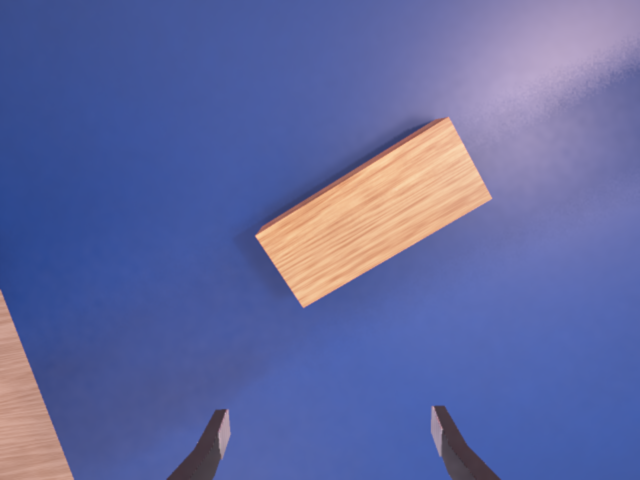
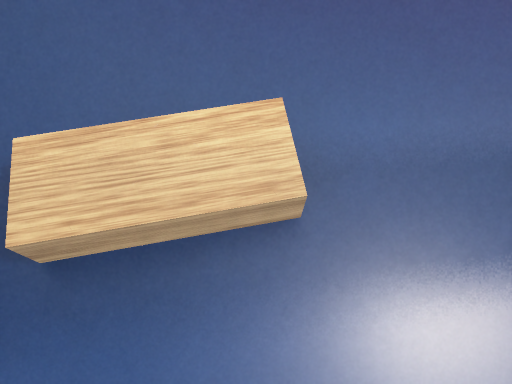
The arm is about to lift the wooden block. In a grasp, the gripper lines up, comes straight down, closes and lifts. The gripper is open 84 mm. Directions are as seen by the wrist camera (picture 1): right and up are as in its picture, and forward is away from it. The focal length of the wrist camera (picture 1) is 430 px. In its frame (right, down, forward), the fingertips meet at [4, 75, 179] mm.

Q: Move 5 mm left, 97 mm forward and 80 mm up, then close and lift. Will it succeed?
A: No.
